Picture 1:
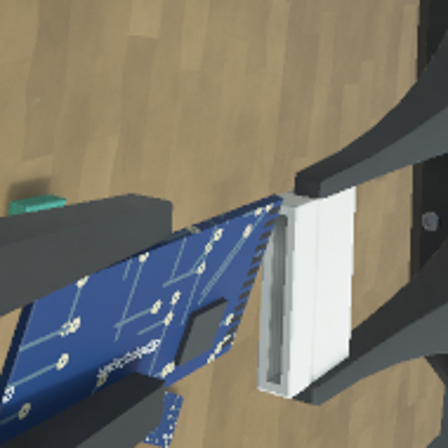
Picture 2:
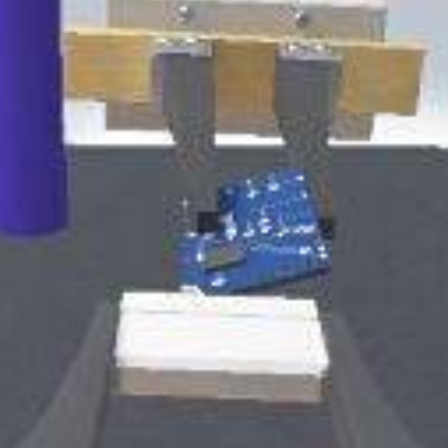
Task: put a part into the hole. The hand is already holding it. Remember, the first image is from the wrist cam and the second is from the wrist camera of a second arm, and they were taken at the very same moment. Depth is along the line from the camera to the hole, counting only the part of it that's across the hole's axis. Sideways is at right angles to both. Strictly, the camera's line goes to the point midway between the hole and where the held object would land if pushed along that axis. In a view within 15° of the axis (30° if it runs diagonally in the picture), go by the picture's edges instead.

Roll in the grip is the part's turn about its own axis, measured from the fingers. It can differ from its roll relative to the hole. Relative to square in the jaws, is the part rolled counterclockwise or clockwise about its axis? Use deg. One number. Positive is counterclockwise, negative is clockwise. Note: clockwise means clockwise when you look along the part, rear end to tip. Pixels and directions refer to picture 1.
-18
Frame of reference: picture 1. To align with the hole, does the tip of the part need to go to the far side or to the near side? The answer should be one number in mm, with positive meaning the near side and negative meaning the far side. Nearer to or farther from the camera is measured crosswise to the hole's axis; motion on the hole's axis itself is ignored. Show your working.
Picture 1: tip at [253, 272], hole at [276, 298]
Picture 2: tip at [256, 288], hole at [218, 313]
Let g be the gap along the axis, d the offset away from picture 1's camera, and s the offset downward in picture 1
s ≈ -5.0 mm
In picture 1 it looks 1.4 mm out along the axis: 0.52 g + 0.85 d + 0.02 s = 1.4
In picture 2 it looks 3.9 mm out along the axis: 0.4 g - 0.71 d + 0.58 s = 3.9
Solving: g = 9.7 mm, d = -4.1 mm
Answer: -4.1
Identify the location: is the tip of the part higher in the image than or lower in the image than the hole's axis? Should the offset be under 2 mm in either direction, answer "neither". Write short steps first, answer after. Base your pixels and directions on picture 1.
Tip at [253, 272], hole at [276, 298]
Gap along the axis ≈ 9.6 mm
Pushed straight in, it lands at [281, 258]
Its miss has a component of 33.5 px toward the top of the picture
Scale that way ≈ 6.68 px/mm
Offset = 33.5 / 6.68 = 5.0 mm
Answer: Higher
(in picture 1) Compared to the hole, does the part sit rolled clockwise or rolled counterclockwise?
Clockwise
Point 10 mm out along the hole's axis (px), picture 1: [246, 315]
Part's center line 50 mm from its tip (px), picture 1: [44, 374]
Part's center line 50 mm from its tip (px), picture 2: [245, 197]
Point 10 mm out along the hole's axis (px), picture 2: [217, 289]
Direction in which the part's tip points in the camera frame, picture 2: [0.00, 0.39, -0.92]
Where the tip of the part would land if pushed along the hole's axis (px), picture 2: [259, 311]
